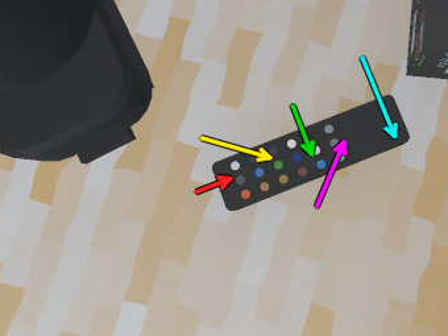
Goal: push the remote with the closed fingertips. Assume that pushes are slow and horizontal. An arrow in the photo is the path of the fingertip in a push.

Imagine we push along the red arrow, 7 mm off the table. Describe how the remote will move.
It slides along with almost no turn.
